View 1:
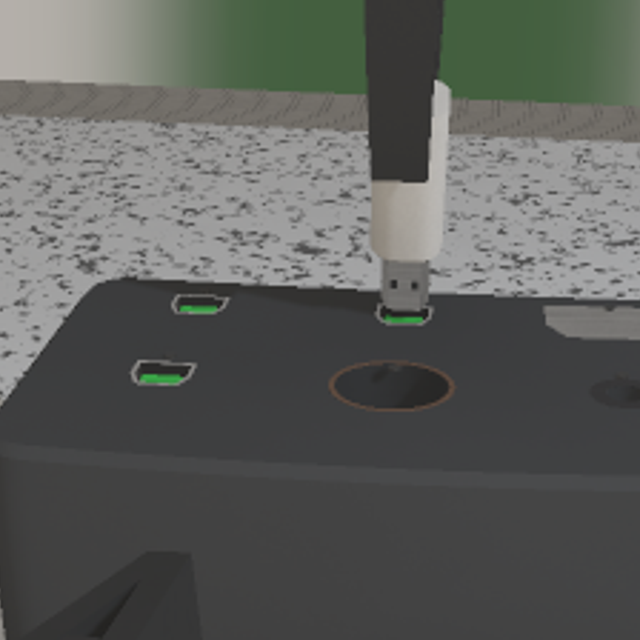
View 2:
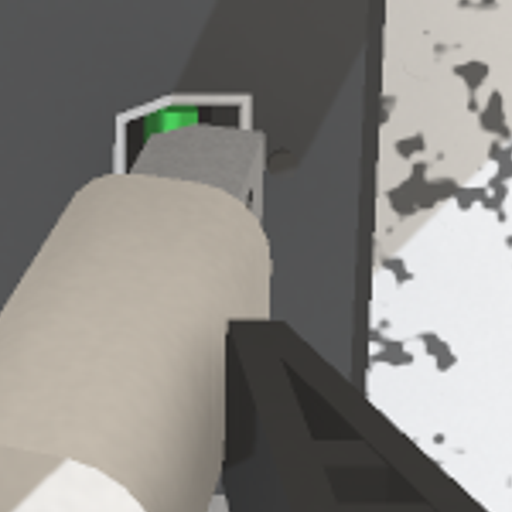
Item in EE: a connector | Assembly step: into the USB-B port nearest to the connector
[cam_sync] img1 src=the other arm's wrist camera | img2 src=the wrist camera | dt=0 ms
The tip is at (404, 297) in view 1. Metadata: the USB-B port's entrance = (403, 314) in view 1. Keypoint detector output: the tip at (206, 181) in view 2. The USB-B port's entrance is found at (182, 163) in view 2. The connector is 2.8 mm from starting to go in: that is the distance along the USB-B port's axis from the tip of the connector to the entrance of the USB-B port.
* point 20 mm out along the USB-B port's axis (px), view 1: (406, 202)
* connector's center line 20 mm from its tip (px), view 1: (408, 202)
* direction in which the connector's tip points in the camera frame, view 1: [-0.11, 0.84, 0.53]
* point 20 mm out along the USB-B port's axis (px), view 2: (229, 312)
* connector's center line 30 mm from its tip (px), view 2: (84, 442)
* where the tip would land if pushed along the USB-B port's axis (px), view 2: (200, 164)
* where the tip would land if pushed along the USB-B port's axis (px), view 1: (404, 312)
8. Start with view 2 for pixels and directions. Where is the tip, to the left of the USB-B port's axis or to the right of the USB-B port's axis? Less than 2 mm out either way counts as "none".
none
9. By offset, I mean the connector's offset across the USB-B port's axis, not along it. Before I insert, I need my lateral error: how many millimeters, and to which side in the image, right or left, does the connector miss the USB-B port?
1 mm, right
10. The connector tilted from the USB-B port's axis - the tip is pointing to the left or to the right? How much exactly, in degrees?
right, 19°
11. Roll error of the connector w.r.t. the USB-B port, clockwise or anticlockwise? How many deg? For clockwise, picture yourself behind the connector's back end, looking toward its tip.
0°
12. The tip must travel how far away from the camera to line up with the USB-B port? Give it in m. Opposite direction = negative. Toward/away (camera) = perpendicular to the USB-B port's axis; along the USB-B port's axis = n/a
0.000
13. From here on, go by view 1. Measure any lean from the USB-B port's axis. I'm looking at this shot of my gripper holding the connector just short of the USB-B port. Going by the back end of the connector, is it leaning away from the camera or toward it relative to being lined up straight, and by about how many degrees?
Toward the camera, 19°
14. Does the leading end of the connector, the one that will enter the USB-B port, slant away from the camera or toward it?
away
